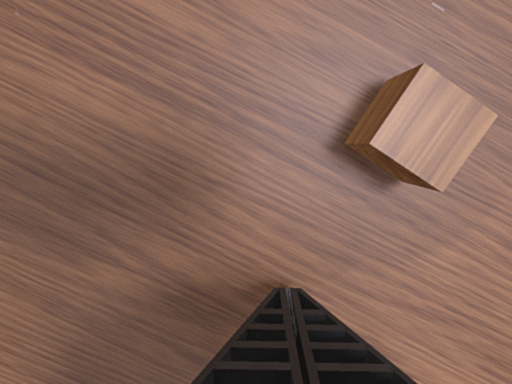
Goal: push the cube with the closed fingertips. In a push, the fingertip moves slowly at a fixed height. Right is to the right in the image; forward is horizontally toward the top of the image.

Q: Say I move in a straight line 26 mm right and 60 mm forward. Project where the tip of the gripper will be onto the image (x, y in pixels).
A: [364, 138]

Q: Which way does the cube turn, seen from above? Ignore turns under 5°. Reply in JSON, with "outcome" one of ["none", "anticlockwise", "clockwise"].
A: {"outcome": "clockwise"}

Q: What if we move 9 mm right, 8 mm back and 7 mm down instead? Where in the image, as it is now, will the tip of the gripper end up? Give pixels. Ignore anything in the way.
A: [307, 314]

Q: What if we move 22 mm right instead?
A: [345, 303]
